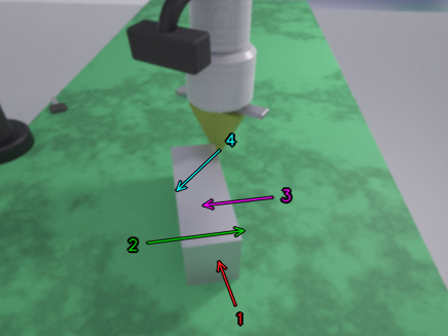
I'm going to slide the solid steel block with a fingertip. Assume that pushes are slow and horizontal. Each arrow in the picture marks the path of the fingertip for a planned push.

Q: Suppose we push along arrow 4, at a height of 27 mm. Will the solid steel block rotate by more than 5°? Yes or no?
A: Yes
